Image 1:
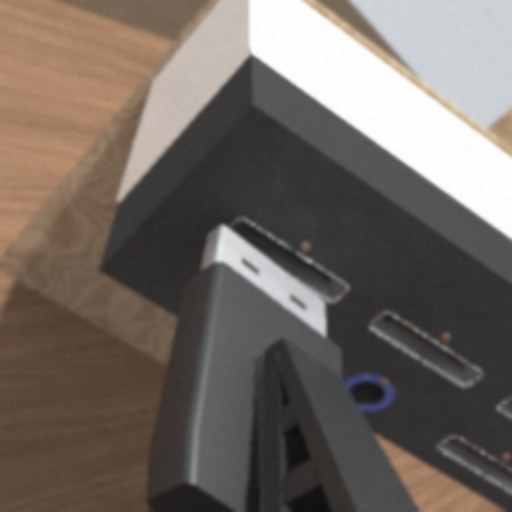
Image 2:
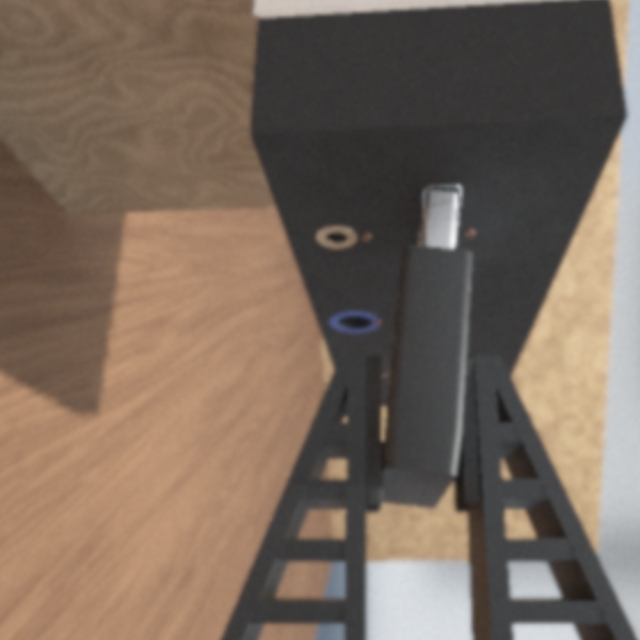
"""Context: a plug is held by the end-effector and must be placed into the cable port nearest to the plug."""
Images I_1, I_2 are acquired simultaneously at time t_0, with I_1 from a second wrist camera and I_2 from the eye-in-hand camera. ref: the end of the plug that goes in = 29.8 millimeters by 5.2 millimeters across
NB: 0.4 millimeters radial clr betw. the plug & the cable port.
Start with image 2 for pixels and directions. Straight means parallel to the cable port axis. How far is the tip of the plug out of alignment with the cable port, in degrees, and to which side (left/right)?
6 degrees, right
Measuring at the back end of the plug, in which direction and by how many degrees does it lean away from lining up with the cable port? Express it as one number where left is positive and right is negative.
+6°
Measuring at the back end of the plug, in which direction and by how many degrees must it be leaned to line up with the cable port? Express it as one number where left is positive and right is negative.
-6°
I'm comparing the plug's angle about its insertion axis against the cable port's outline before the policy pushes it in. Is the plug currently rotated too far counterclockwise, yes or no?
No.
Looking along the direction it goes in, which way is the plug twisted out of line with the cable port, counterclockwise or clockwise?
It's twisted 4° clockwise out of line.
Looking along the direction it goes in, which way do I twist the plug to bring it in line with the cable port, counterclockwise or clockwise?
Twist it 4° counterclockwise.
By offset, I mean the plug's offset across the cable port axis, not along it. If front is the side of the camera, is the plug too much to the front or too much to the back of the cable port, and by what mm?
Too much to the front, 4.8 mm.
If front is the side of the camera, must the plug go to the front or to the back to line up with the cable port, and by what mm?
To the back, 4.8 mm.
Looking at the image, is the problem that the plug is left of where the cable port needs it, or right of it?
It's left of it.
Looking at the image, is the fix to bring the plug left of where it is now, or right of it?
The fix is to bring it right.
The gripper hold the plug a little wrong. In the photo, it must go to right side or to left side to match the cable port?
Right side
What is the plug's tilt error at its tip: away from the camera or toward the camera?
The tip is off by 2° away from the camera.
